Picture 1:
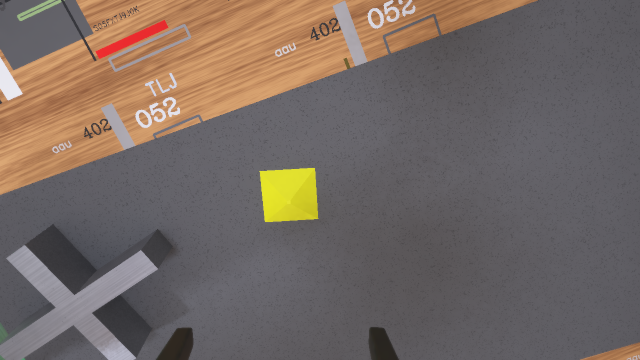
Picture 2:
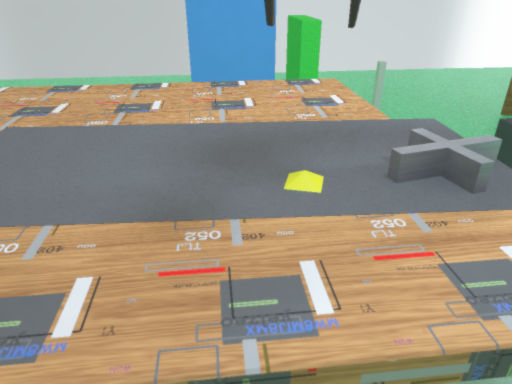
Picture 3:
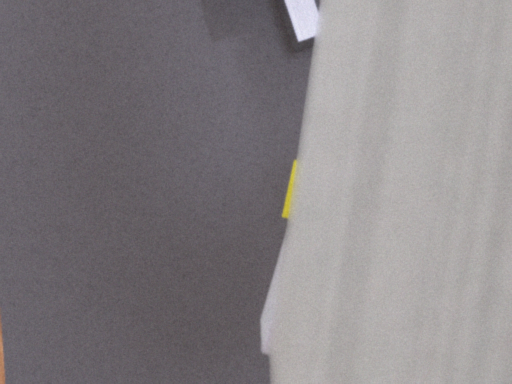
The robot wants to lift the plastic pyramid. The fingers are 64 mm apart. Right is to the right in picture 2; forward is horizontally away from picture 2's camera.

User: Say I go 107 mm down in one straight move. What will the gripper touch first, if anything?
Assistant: Nothing
